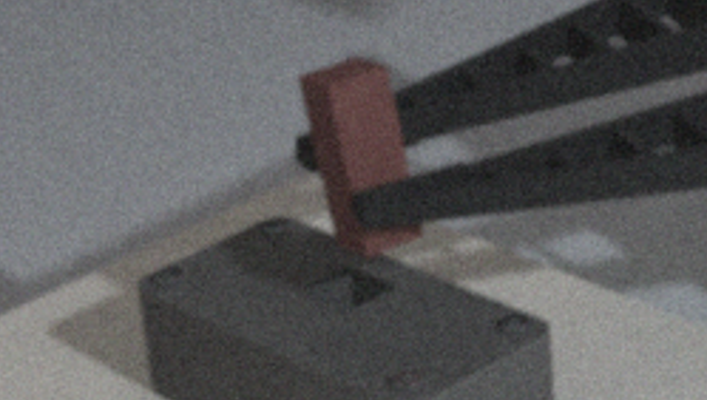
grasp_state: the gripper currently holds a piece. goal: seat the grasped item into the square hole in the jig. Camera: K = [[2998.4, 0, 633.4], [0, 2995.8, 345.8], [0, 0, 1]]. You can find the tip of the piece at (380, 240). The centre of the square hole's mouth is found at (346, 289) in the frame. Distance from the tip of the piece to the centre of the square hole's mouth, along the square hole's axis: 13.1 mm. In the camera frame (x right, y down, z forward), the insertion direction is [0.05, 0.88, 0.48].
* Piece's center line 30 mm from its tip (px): (342, 75)
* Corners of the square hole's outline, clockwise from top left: (295, 292), (348, 265), (398, 286), (344, 313)
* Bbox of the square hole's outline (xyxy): [295, 265, 398, 313]
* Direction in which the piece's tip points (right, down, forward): [0.18, 0.92, 0.36]

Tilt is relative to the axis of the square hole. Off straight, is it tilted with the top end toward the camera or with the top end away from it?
Top away

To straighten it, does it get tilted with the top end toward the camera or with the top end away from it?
Top toward

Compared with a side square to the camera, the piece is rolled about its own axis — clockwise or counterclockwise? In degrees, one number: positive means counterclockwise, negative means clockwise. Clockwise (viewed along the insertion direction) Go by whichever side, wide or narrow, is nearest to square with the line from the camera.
24.7

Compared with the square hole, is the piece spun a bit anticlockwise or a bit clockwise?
clockwise

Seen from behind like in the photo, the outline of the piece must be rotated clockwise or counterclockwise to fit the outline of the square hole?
counterclockwise

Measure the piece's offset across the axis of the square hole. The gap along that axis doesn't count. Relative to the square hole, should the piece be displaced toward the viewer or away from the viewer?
Away from the viewer

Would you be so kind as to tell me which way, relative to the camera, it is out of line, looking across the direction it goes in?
Toward the camera
